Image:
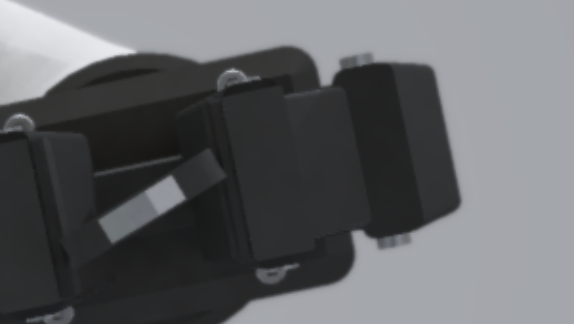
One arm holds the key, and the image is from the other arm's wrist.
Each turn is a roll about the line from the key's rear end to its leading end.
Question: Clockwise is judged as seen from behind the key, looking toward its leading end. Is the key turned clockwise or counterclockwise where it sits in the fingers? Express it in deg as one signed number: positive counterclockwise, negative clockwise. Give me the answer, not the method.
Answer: -20
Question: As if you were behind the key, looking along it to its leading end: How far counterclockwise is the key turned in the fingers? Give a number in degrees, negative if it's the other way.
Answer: -20
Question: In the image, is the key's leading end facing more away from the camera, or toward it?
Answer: Toward
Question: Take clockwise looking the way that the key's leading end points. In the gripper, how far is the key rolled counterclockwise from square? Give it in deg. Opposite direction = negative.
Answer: -20
